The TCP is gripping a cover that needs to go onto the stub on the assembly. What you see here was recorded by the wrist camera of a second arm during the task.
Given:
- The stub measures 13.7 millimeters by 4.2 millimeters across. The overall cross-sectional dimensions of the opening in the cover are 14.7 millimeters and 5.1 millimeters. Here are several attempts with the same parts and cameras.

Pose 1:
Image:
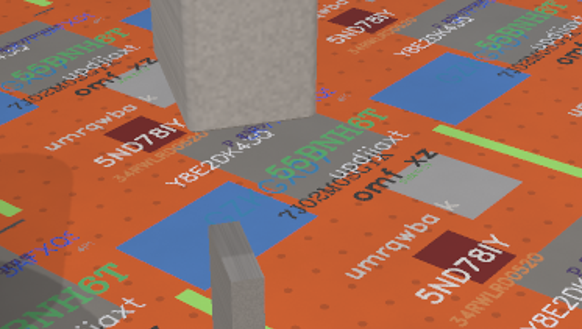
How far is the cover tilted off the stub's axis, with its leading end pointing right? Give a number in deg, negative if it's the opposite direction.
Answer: 0

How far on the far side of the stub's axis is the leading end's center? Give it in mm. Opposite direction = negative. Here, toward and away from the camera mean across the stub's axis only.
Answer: 0

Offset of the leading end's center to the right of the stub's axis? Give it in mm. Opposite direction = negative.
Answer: 0

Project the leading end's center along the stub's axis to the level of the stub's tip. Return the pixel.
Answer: (235, 250)

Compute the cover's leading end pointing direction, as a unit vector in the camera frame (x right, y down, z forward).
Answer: [0.05, 0.78, 0.62]

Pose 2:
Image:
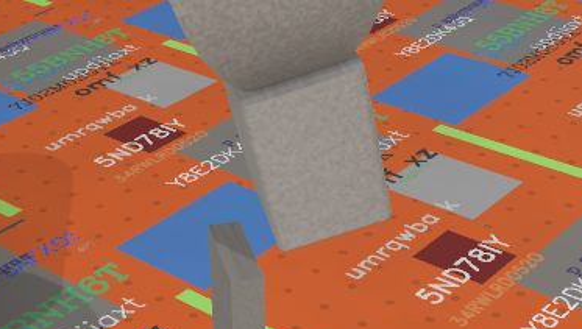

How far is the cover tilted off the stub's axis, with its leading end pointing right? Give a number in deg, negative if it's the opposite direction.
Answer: 12

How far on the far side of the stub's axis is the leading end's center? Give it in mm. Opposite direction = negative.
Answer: 6

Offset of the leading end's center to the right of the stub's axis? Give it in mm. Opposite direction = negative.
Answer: 10

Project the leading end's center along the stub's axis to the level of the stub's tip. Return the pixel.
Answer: (314, 226)

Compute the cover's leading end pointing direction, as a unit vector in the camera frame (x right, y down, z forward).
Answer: [0.26, 0.73, 0.63]

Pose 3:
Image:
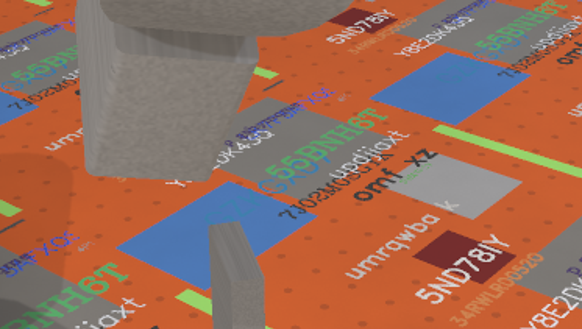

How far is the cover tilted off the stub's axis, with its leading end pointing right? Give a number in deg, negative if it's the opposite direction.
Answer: -15

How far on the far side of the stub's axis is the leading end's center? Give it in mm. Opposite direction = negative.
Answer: -1

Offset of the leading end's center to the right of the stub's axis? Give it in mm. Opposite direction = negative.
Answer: -10

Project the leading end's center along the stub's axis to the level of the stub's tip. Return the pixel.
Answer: (154, 258)

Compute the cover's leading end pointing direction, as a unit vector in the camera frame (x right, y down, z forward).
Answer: [-0.23, 0.43, 0.87]

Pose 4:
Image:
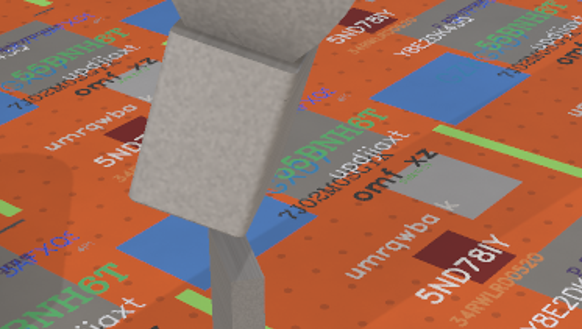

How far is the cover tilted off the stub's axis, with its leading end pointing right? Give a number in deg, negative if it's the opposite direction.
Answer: -17

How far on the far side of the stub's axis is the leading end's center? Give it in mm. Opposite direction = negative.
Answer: 0

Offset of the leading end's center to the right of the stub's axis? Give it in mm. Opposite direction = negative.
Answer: -3

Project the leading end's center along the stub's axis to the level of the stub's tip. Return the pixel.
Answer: (211, 252)

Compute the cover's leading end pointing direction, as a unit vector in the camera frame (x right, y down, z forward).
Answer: [-0.25, 0.79, 0.56]
